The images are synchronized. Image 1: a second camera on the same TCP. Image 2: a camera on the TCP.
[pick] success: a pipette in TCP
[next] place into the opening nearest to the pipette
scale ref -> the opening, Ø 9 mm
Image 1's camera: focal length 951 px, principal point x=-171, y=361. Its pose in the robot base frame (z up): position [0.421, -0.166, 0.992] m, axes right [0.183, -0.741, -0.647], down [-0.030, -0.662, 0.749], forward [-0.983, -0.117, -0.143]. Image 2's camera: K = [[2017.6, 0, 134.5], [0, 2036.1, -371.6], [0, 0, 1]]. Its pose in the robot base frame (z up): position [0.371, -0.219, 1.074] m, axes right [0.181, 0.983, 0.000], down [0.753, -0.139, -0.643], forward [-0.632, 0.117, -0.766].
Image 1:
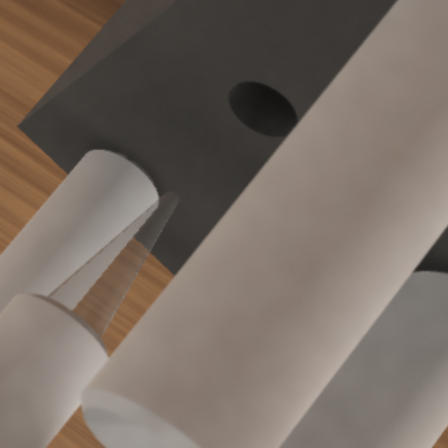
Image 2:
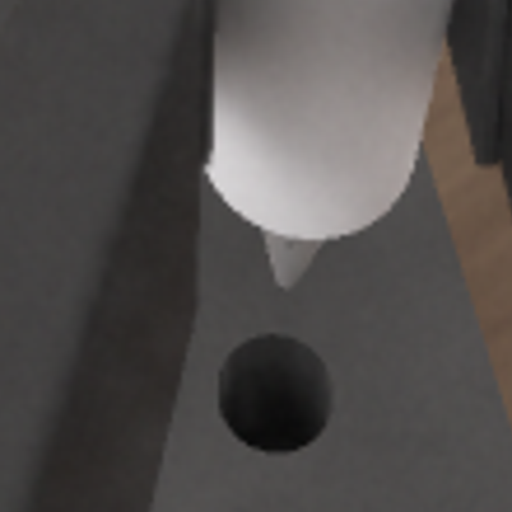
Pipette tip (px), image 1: x=173, y=195
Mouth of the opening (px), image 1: x=262, y=109
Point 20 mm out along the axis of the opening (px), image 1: x=163, y=230
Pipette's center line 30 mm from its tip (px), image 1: x=21, y=380
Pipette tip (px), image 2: x=286, y=276
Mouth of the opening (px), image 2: x=275, y=392
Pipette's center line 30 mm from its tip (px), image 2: x=315, y=78
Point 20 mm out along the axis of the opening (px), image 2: x=290, y=289
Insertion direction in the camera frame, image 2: [0.00, 0.64, 0.77]
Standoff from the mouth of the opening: 14 mm
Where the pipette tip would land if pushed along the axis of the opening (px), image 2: x=276, y=350
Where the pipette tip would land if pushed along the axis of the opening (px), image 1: x=241, y=112
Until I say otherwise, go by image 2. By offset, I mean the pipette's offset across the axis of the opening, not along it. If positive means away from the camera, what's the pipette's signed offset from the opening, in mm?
+3 mm
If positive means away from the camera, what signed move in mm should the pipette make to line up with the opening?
-3 mm
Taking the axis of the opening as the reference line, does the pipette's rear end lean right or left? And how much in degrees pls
0°
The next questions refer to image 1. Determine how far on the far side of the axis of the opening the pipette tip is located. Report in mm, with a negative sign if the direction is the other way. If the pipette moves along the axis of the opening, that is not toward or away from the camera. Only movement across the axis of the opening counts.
3
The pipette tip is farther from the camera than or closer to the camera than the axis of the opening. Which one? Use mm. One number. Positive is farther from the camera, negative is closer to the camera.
3
